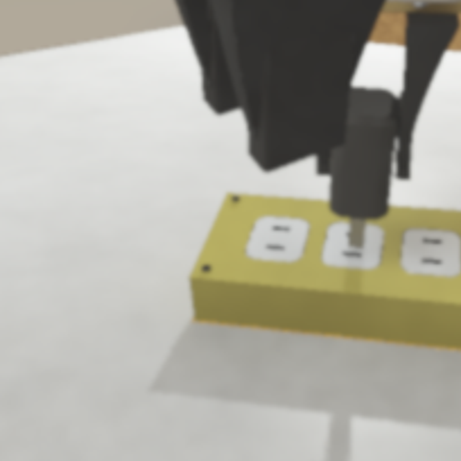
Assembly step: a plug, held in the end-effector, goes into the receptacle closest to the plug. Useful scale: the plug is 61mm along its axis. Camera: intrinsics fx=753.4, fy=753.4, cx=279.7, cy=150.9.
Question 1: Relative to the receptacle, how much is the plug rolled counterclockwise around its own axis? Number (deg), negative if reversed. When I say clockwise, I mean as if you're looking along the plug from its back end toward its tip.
2
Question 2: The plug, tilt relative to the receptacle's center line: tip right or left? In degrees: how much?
Left, 2 degrees
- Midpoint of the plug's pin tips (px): [357, 237]
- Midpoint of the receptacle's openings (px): [353, 244]
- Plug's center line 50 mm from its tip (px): [364, 128]
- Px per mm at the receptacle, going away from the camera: 1.5
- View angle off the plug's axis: 53 degrees
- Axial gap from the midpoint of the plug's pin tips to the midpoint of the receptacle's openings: 2.6 mm
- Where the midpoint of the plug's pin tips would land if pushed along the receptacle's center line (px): [356, 242]
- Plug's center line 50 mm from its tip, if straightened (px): [359, 127]
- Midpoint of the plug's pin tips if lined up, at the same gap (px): [353, 239]
